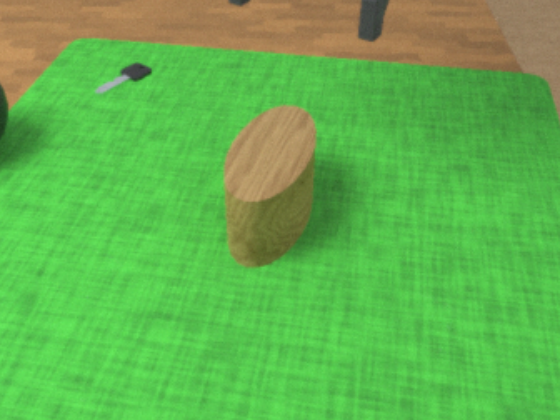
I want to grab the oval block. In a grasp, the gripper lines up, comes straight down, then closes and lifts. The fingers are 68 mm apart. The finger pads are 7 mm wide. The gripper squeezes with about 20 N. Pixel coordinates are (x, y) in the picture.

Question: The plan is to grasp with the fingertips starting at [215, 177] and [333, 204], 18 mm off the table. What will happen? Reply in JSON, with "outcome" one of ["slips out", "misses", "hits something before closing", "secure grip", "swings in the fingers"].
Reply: {"outcome": "secure grip"}
